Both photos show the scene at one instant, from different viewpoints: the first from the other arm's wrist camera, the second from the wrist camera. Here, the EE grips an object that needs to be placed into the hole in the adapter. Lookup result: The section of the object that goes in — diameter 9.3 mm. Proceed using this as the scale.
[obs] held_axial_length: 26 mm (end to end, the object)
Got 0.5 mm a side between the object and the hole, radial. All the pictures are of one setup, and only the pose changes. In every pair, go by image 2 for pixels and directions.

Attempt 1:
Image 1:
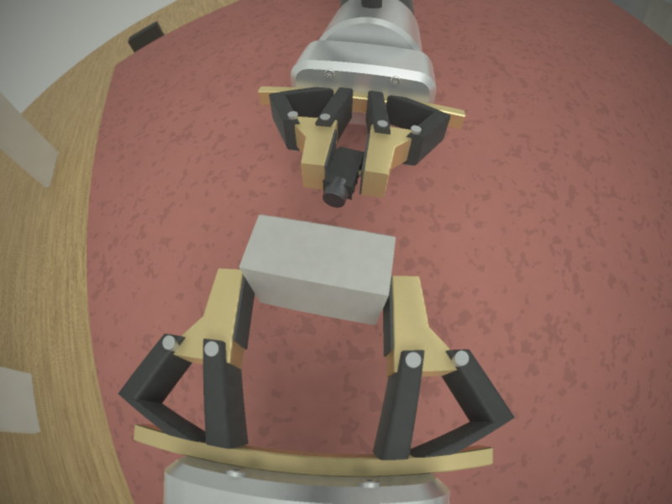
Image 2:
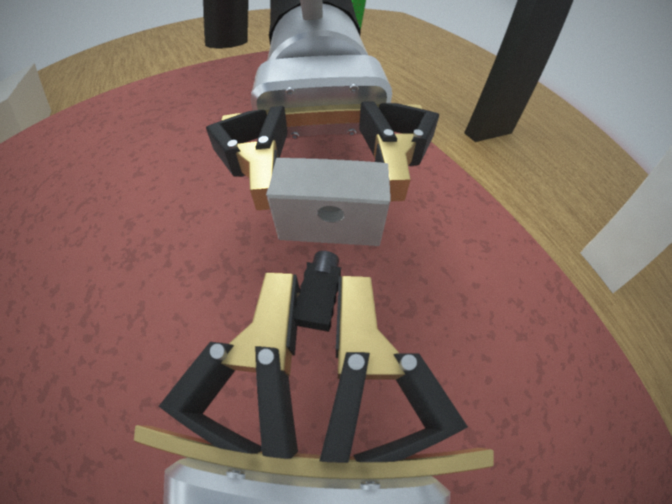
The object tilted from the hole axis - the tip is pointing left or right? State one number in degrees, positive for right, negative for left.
6
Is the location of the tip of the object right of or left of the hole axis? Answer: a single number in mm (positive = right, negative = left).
0.1
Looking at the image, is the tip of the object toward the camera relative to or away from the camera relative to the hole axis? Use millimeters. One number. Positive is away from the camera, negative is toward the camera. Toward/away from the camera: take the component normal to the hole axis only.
1.6
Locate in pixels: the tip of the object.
(326,257)
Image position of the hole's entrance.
(330,214)
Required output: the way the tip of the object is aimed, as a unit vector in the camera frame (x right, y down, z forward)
[0.17, -0.83, 0.53]

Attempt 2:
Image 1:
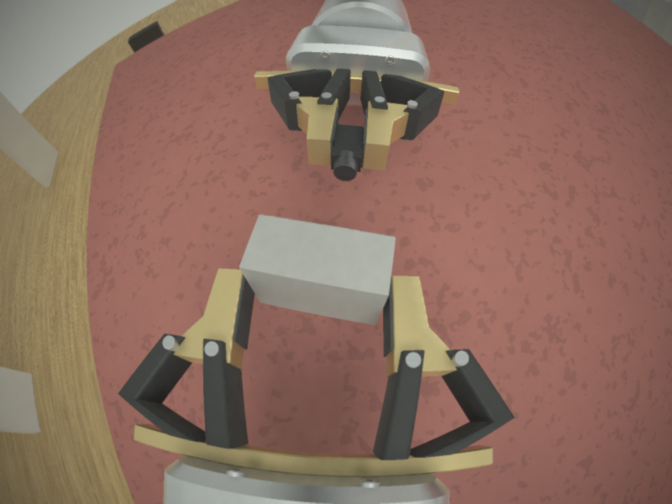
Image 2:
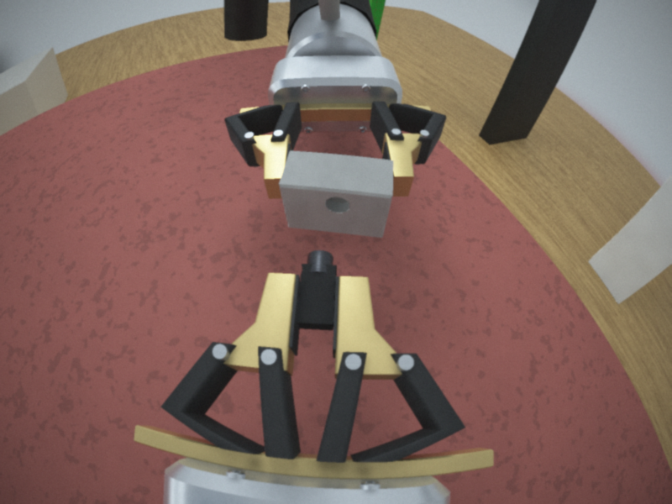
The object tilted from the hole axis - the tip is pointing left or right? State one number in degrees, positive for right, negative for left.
-5
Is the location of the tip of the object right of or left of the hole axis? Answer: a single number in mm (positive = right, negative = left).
-3.2
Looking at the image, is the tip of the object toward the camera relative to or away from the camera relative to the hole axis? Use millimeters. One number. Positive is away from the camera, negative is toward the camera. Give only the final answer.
-4.4
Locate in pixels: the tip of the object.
(320,256)
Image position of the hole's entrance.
(337,205)
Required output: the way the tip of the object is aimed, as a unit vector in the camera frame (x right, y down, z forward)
[0.04, -0.87, 0.49]

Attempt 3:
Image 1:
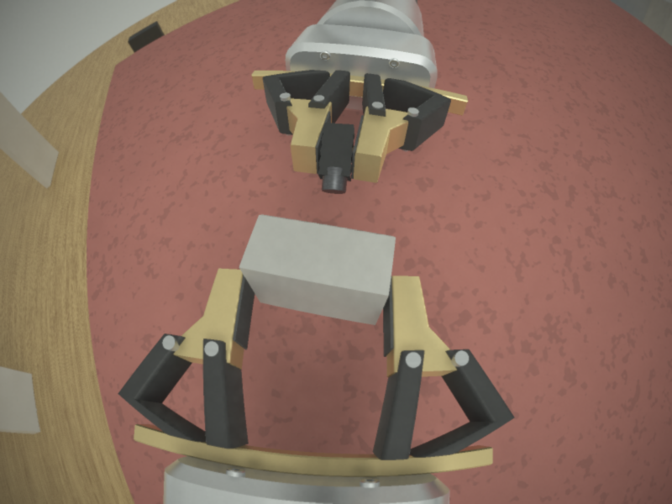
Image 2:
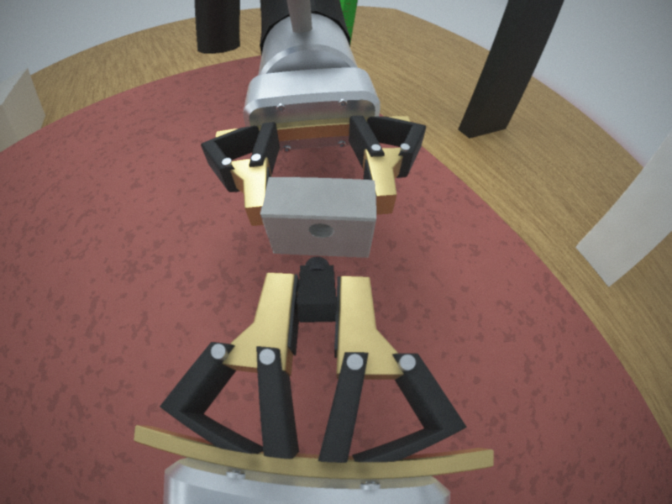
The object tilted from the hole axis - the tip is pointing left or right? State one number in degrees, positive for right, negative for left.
-2
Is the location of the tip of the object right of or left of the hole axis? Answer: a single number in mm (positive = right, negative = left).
-0.4
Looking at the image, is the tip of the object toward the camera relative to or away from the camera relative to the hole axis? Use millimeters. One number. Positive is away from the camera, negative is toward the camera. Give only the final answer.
-3.6
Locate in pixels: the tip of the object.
(317,266)
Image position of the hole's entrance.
(321,231)
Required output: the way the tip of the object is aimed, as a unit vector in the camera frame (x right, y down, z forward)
[-0.05, -0.51, 0.86]
